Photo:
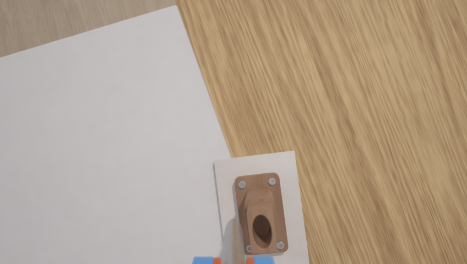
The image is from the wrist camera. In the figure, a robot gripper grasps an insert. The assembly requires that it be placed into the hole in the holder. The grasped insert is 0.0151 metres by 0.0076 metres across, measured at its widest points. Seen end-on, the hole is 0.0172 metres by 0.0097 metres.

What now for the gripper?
Swing the insert's back end 5° left and 3° towards the camera, pivoting on its leading end. Twist it 7° counterclockwise, as seen from its back end. Move the insert 12.5 mm right and 7.5 mm away from the camera. Then slide it straight in.
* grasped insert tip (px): [233, 237]
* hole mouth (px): [262, 232]
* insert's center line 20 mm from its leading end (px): [233, 261]
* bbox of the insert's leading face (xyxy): [224, 218, 242, 255]
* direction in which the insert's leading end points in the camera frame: [0.00, -0.04, 1.00]
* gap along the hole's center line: 33.2 mm
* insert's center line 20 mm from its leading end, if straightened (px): [228, 258]
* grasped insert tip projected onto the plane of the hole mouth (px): [238, 214]
